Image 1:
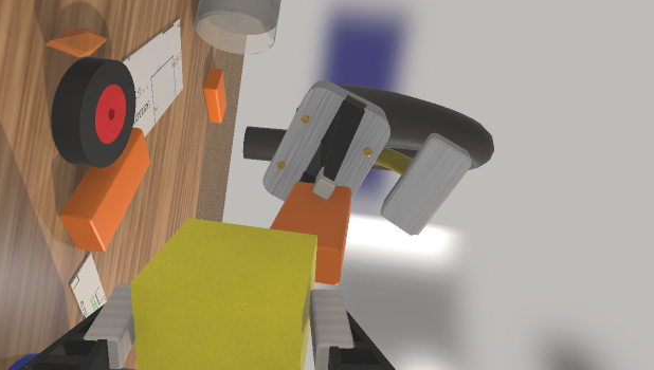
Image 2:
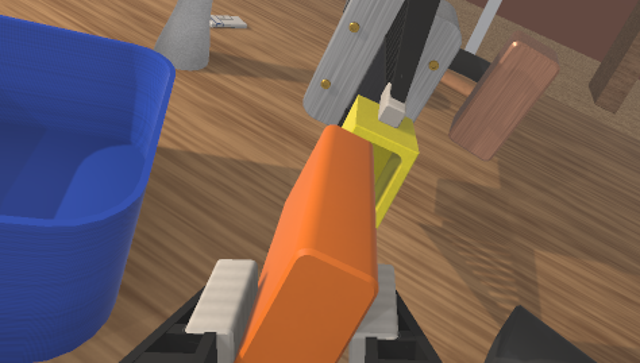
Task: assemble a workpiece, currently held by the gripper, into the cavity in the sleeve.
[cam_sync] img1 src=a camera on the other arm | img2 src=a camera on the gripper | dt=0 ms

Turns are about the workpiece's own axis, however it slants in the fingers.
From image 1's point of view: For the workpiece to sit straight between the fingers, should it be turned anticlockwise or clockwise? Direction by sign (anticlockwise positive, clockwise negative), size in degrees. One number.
-25.9

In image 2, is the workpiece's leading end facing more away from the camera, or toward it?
Away

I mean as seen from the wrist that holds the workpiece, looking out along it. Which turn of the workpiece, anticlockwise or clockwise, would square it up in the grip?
Anticlockwise
